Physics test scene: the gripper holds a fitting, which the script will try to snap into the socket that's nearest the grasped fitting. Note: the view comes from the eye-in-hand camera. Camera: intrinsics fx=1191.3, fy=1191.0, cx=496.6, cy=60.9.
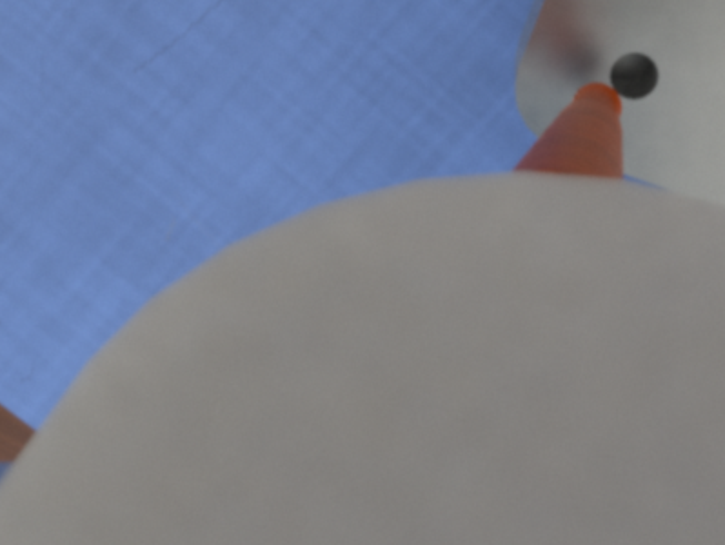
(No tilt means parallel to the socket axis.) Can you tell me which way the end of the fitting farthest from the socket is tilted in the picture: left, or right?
Left
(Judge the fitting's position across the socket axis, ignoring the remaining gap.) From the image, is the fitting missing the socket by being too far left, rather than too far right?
Yes
